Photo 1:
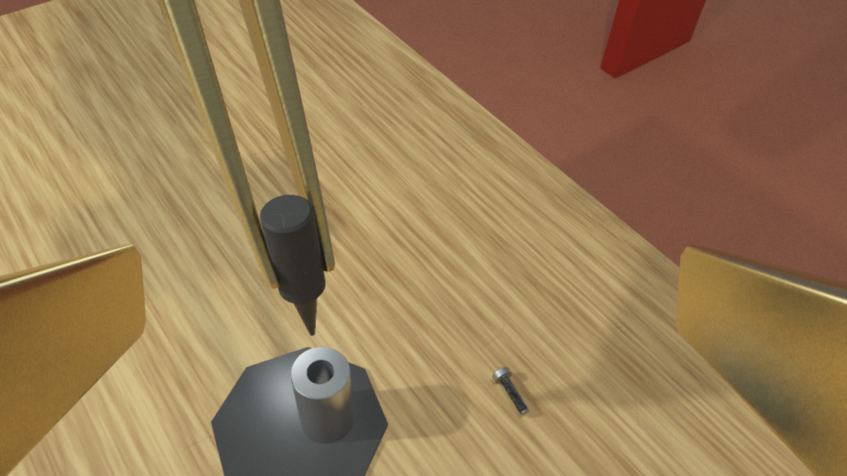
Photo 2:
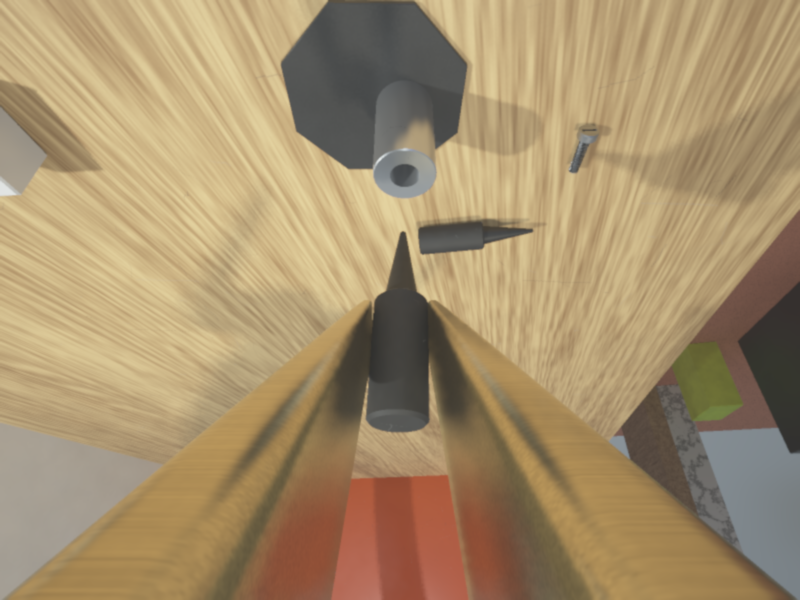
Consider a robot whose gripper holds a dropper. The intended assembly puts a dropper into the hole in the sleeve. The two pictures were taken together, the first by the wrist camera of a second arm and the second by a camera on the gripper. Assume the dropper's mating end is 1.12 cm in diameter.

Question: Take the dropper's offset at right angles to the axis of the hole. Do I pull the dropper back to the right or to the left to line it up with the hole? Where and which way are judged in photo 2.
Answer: right

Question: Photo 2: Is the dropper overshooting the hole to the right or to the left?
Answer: left

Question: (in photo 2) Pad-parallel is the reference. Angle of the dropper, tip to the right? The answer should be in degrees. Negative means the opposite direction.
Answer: 1

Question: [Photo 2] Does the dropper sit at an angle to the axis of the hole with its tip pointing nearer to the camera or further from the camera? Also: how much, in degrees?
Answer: 3 deg further

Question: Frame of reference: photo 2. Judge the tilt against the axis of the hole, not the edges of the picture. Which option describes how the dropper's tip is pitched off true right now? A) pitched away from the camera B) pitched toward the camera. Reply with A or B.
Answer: A

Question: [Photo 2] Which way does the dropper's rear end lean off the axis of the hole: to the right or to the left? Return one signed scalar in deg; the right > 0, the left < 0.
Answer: -1

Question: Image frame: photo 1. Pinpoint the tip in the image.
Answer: [312, 333]

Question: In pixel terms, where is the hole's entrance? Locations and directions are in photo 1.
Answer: [320, 371]

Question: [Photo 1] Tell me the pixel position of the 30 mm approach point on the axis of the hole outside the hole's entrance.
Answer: [314, 333]

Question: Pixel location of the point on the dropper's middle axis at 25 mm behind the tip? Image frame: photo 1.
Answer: [303, 294]

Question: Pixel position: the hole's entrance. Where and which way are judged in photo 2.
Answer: [404, 175]

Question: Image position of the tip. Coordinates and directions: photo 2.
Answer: [403, 233]

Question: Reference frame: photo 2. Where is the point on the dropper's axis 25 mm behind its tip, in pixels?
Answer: [401, 291]

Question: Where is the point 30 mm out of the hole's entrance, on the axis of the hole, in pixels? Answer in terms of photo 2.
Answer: [405, 235]

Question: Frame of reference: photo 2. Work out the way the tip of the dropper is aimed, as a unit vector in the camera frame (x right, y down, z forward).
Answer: [0.03, -0.83, 0.56]

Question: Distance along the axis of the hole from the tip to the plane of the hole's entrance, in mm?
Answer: 29.5 mm

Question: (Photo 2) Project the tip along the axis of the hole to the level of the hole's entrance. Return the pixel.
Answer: [402, 175]

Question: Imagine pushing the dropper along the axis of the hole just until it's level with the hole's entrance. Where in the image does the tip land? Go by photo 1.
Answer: [318, 371]
